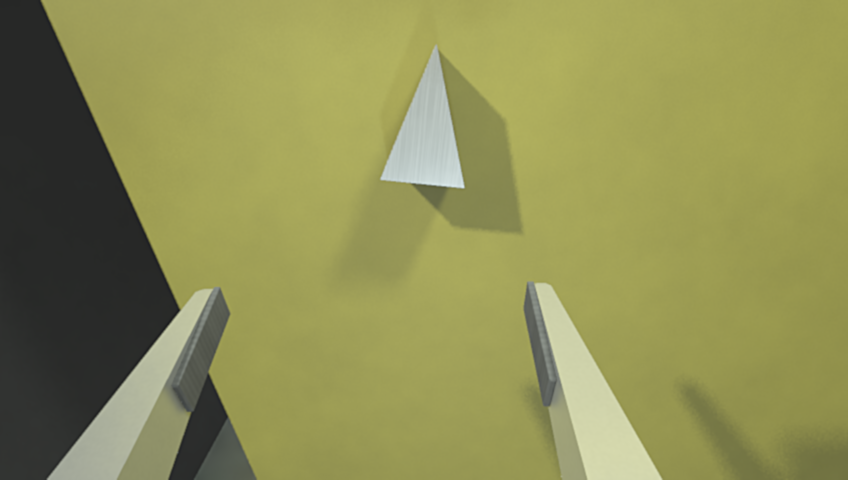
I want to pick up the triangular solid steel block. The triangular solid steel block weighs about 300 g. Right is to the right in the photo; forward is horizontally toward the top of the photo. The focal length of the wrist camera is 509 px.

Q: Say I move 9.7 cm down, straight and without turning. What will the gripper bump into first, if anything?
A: Nothing

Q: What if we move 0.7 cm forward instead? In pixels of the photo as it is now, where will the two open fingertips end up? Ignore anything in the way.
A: [222, 274] and [526, 269]

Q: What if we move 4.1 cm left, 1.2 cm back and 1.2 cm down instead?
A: [98, 319] and [363, 314]

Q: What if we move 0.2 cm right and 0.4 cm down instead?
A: [239, 291] and [528, 286]

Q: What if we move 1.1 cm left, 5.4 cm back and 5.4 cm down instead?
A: [268, 363] and [460, 360]

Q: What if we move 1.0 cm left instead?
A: [185, 299] and [484, 294]

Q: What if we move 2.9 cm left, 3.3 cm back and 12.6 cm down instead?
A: [270, 244] and [416, 241]

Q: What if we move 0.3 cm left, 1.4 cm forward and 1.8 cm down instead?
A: [233, 221] and [506, 215]
